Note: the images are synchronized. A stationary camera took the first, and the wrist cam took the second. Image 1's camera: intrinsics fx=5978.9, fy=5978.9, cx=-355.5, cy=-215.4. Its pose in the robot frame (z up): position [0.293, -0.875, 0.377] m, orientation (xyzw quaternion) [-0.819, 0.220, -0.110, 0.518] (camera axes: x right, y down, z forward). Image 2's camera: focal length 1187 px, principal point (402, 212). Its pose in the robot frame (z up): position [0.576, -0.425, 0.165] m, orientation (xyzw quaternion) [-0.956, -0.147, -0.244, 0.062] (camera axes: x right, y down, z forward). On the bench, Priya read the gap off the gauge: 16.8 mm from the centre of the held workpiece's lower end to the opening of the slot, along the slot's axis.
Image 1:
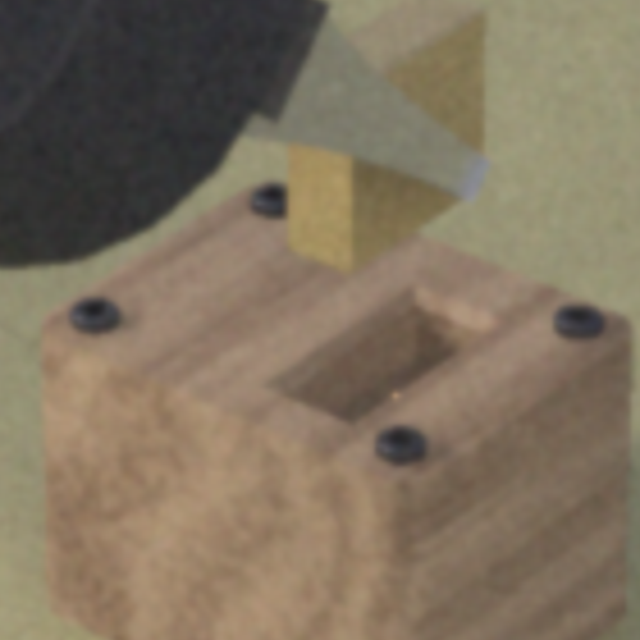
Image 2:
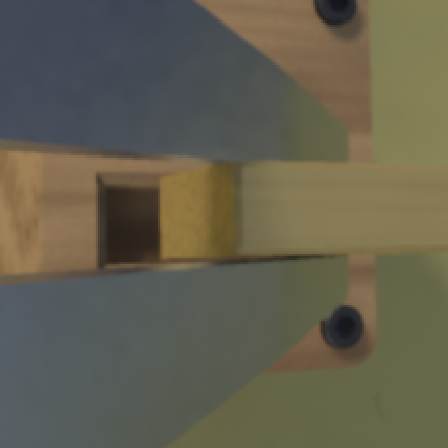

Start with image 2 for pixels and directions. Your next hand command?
It's lined up and straight, so slide it straight in.
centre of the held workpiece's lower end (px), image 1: (385, 222)
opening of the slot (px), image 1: (383, 353)
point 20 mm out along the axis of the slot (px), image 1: (385, 198)
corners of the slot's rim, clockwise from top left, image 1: (280, 385), (416, 294), (485, 322), (350, 414)
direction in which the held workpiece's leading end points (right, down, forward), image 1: [0.05, 0.90, 0.44]
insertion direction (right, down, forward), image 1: [0.05, 0.90, 0.44]
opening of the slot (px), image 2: (208, 223)
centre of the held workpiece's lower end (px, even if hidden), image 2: (261, 217)
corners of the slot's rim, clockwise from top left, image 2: (109, 184), (299, 186), (300, 260), (110, 264)
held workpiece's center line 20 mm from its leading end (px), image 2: (339, 209)
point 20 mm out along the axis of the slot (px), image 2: (270, 217)
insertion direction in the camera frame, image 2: [-0.49, 0.05, 0.87]
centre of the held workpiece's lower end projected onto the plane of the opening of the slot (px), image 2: (210, 223)
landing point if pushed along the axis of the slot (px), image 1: (384, 352)
